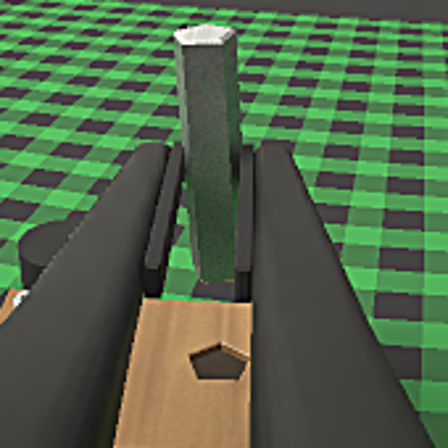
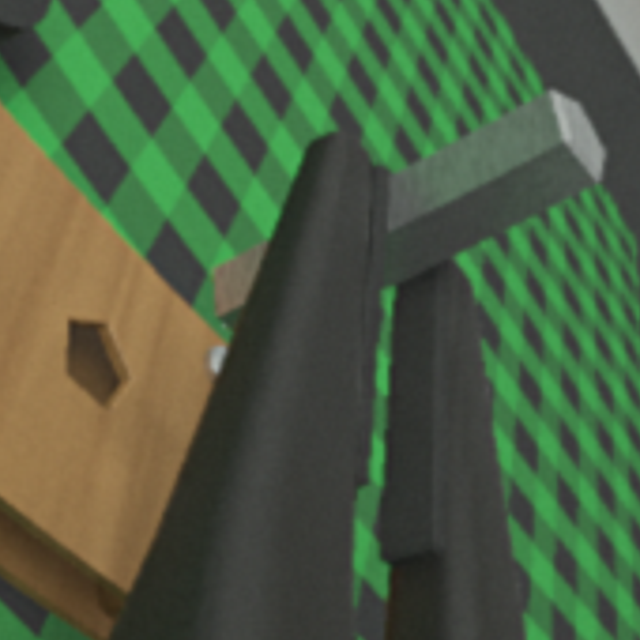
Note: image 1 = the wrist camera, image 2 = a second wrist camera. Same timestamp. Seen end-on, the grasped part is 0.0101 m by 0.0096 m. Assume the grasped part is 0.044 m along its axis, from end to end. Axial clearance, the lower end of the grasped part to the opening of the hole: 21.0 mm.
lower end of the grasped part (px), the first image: [220, 270]
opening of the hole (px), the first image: [219, 361]
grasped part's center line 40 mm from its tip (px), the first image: [205, 55]
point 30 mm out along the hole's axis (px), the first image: [220, 226]
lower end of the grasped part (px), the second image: [237, 307]
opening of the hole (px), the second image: [98, 361]
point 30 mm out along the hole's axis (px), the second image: [303, 279]
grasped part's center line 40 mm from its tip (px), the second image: [549, 150]
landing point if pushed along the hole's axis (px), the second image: [98, 362]
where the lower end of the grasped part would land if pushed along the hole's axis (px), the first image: [219, 362]
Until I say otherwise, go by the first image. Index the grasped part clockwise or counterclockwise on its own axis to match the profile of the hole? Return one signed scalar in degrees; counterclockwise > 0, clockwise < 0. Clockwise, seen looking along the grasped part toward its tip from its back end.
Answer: 0
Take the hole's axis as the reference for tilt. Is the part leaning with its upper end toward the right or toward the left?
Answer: Its upper end is leaning toward the left.
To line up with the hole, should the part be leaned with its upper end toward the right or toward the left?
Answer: Its upper end should be leaned toward the right.
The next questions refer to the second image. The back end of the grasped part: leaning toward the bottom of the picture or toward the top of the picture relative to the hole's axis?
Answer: up
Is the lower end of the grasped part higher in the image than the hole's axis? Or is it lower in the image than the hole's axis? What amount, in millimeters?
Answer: lower, 0.1 mm
